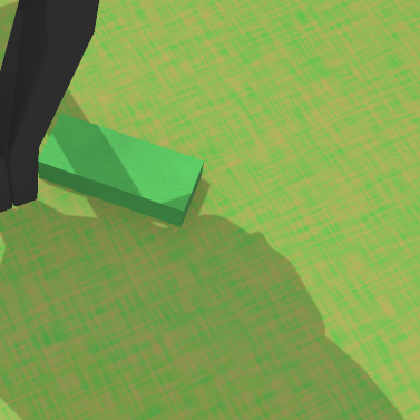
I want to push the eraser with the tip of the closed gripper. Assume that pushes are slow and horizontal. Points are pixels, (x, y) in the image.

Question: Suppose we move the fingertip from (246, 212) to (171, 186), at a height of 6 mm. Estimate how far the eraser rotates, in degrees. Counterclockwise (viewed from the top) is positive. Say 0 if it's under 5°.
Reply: 0
